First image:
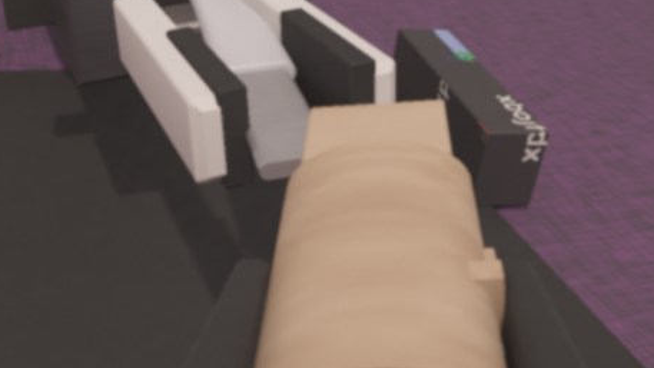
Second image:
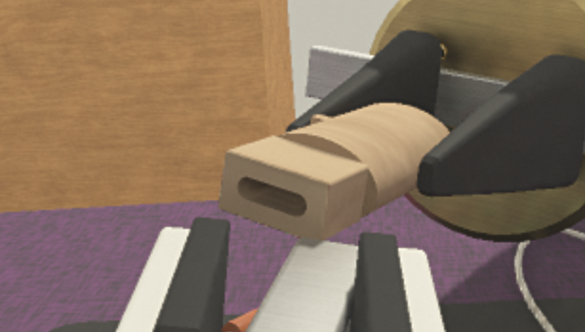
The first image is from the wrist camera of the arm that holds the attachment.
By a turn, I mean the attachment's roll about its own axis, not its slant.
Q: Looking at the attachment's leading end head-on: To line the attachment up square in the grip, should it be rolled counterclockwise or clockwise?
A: counterclockwise
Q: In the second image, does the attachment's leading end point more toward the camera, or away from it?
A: toward
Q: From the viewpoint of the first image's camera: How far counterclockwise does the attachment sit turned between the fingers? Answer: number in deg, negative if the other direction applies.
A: 4
